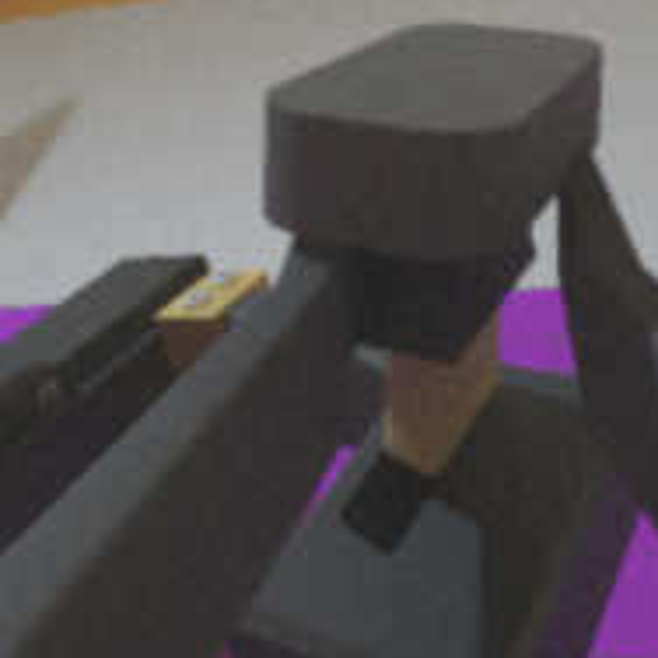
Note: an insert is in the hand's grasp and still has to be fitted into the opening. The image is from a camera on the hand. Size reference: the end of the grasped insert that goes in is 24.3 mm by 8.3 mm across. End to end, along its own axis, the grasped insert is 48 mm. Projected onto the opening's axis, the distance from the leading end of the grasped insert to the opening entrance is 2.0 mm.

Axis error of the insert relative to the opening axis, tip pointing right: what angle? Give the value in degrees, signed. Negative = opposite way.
-4
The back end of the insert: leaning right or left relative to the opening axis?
Right
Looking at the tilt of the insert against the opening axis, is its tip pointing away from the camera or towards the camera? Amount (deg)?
Towards, 8°
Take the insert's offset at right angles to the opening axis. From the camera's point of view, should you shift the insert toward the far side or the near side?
The near side
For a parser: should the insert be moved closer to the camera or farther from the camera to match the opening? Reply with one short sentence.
It should be moved closer to the camera.
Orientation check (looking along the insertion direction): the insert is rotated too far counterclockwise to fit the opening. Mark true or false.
True
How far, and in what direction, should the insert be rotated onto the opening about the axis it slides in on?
4 degrees clockwise
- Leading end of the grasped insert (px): [441, 419]
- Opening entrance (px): [407, 469]
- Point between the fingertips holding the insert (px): [458, 216]
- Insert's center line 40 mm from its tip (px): [451, 123]
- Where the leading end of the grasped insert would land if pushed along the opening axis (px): [442, 433]
